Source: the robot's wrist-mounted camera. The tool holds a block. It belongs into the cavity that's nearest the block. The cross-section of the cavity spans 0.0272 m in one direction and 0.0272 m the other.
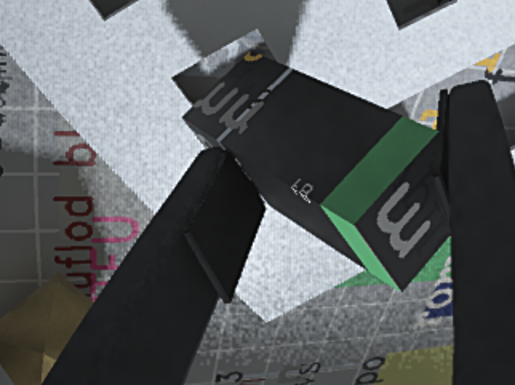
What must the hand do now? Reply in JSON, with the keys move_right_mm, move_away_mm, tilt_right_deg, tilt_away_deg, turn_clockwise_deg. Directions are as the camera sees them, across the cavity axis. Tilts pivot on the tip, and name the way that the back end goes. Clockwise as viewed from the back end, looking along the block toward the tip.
{"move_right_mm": 1.3, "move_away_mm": -0.6, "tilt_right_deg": -25, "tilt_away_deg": 11, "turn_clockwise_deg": 0}
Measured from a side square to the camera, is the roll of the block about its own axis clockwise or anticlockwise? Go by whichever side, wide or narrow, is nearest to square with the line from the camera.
Clockwise
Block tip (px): [239, 116]
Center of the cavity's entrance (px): [236, 86]
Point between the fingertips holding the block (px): [346, 152]
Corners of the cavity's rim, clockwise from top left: [170, 77], [257, 28], [298, 96], [217, 140]
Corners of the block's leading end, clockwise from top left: [181, 117], [250, 50], [292, 115], [229, 179]
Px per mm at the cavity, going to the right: 3.5
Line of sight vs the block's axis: 36°
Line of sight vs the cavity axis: 36°
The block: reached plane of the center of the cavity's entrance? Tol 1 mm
No
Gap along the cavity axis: 12 mm
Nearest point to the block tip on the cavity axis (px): [243, 113]
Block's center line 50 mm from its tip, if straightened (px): [281, 253]
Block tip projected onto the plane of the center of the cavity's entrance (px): [232, 89]
